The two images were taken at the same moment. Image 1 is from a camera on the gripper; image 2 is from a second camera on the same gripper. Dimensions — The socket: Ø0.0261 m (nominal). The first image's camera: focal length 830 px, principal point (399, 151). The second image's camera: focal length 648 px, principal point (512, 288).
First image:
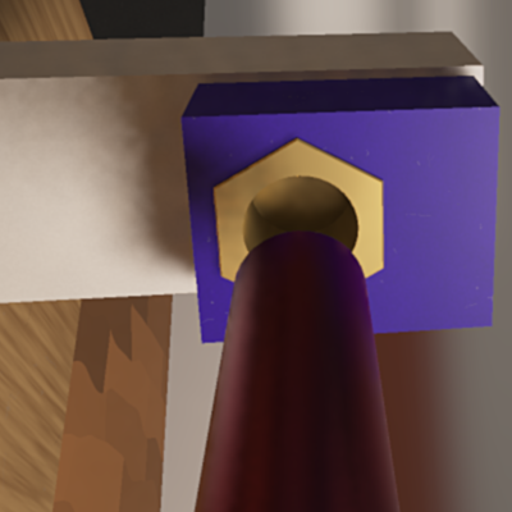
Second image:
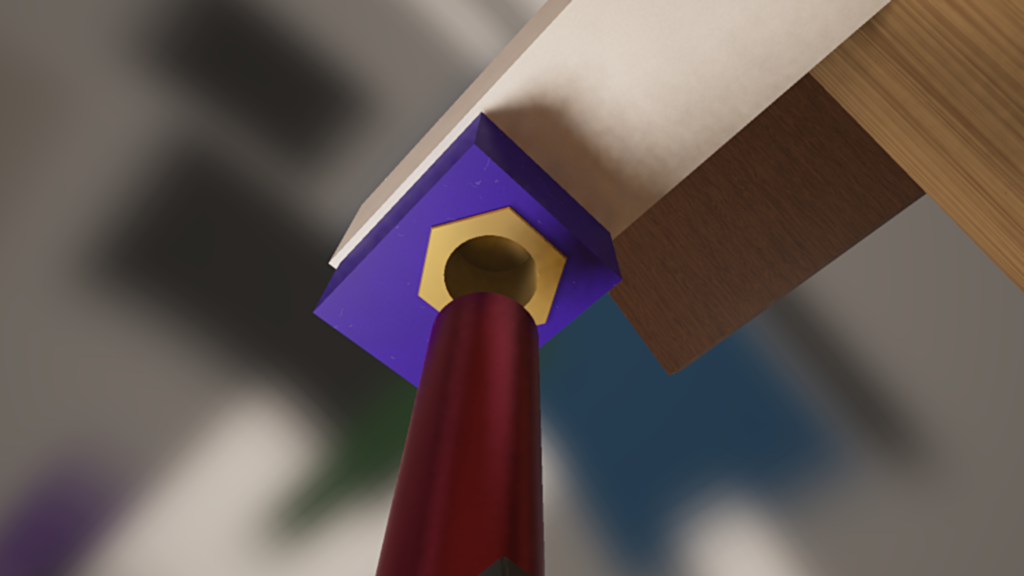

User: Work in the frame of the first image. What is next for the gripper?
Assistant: It's lined up and straight, so slide it straight in.
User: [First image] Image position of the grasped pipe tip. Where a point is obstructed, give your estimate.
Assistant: (300, 291)
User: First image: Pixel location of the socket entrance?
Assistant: (301, 229)
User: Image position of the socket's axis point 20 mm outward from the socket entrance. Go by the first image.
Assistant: (300, 270)
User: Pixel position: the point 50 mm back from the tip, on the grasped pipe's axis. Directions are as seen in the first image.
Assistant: (298, 467)
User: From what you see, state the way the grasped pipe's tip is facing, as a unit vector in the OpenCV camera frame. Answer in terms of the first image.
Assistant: [-0.11, -0.32, 0.94]
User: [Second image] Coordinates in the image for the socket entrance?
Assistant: (491, 277)
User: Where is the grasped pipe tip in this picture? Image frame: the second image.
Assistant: (485, 338)
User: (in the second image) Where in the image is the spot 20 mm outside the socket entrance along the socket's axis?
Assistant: (487, 317)
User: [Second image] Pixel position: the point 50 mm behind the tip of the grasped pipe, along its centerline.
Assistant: (468, 506)
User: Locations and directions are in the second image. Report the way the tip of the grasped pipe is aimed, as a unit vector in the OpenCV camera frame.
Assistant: [0.02, -0.50, 0.86]
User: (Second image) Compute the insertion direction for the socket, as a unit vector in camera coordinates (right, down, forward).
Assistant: [0.02, -0.50, 0.86]
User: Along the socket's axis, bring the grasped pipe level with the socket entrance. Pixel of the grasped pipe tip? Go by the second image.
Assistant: (491, 278)
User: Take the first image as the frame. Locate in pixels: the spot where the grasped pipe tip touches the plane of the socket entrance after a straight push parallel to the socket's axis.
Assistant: (301, 229)
